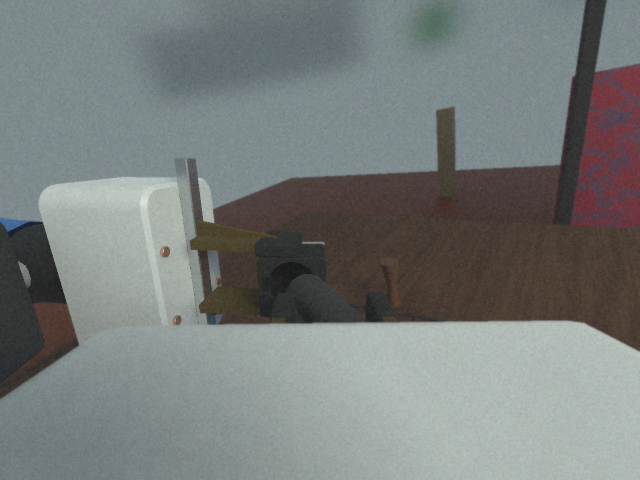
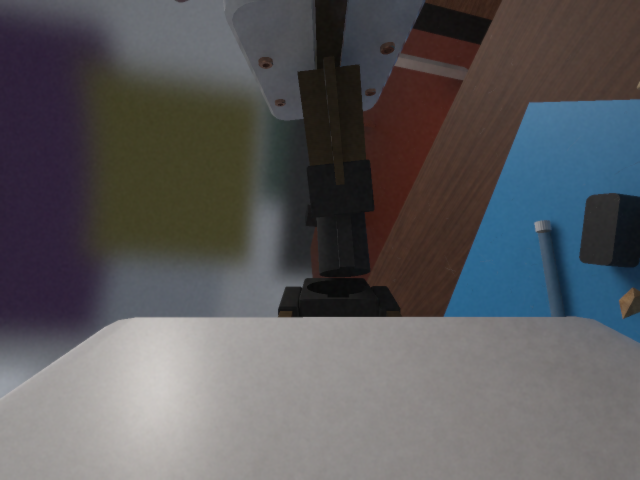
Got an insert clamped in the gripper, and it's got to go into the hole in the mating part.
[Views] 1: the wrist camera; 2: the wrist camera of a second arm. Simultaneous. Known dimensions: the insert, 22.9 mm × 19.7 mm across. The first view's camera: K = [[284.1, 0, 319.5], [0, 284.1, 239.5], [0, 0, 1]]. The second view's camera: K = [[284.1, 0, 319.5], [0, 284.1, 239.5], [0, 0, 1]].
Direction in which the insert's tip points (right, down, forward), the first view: [-0.38, -0.23, 0.90]
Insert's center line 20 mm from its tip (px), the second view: (341, 224)
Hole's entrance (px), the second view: (336, 286)

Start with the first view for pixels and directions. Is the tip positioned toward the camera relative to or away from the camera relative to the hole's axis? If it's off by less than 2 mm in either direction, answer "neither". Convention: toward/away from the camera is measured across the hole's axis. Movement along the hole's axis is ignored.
Away
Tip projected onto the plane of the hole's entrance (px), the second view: (344, 282)
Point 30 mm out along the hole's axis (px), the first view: (285, 320)

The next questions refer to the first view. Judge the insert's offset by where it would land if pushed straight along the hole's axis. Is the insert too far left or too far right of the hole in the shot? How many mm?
Right, 7 mm
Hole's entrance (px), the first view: (292, 283)
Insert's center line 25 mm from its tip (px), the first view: (328, 321)

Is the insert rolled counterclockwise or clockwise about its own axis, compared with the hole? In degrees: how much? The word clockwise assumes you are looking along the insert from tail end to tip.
0 degrees
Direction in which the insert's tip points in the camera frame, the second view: [0.05, 0.96, -0.29]
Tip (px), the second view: (344, 273)
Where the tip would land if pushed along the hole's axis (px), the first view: (306, 290)

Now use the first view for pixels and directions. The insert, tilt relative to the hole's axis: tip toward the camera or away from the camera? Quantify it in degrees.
Away, 6 degrees

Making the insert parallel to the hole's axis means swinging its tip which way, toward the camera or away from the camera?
Toward
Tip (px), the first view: (305, 294)

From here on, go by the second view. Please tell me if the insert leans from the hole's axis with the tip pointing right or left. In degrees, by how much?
Right, 4 degrees

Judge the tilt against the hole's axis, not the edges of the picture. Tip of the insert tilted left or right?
Right

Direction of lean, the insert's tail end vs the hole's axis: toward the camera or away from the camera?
Away

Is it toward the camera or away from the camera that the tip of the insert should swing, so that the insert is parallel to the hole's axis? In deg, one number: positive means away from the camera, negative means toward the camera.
+21

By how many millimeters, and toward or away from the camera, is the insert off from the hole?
7 mm away from the camera.
